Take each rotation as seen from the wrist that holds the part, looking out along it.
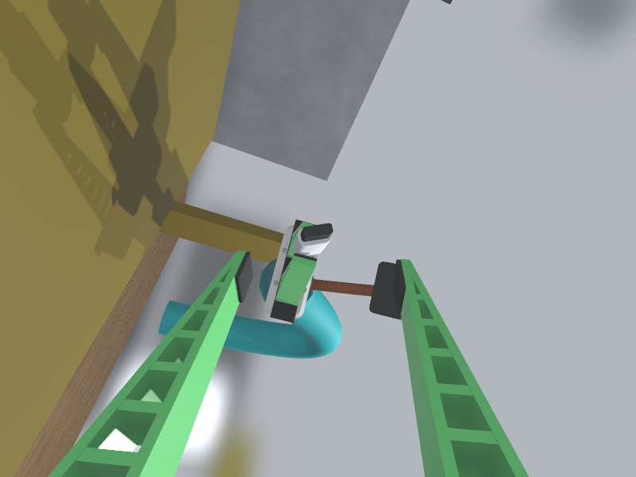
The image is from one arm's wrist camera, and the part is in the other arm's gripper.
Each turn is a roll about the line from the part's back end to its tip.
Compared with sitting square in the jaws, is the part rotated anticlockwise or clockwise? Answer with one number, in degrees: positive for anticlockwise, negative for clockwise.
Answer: -24.3
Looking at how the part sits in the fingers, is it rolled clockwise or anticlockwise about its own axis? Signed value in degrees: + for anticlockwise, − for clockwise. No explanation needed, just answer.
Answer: -24.3
